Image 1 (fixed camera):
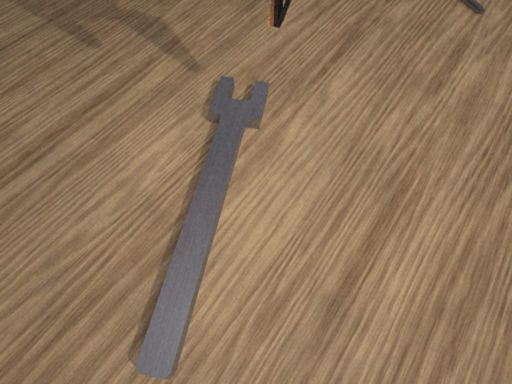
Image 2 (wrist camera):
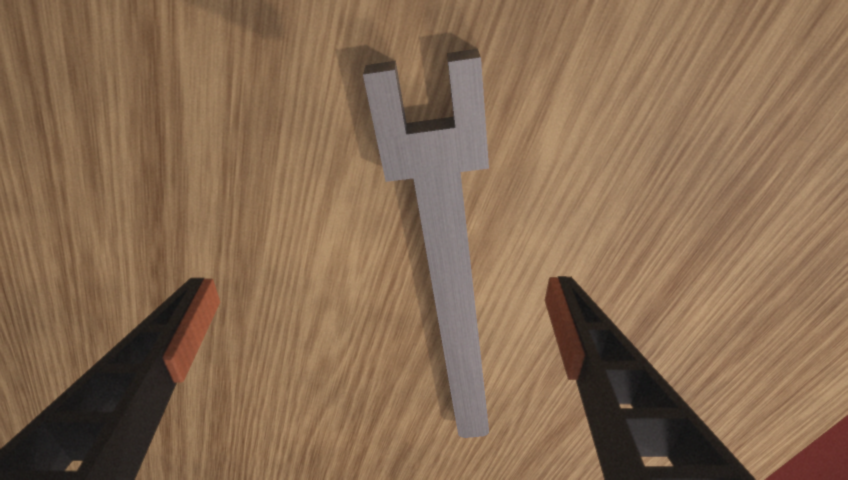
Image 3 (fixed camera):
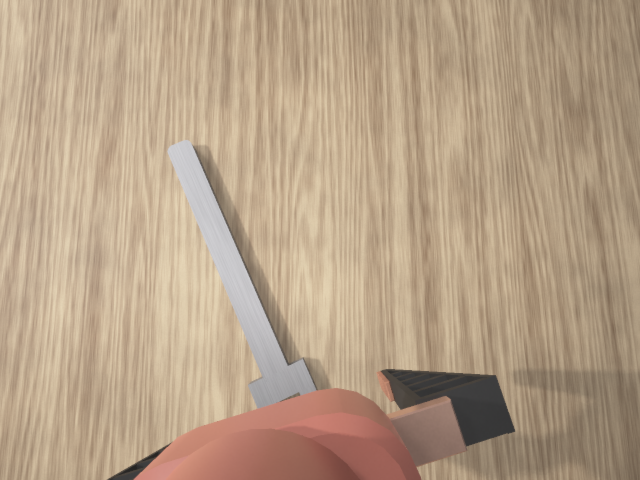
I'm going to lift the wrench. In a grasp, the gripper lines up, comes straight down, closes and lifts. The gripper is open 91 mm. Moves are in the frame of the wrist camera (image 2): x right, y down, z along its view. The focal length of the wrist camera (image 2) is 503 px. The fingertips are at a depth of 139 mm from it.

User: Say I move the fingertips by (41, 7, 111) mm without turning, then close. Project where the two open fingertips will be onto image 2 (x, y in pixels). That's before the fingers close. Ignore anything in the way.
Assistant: (392, 281) and (574, 280)

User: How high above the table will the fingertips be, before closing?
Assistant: 8 mm

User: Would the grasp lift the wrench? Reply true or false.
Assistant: true

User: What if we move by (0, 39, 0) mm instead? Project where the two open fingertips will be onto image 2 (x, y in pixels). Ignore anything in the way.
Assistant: (217, 431) and (546, 428)

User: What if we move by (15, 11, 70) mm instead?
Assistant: (324, 300) and (542, 299)
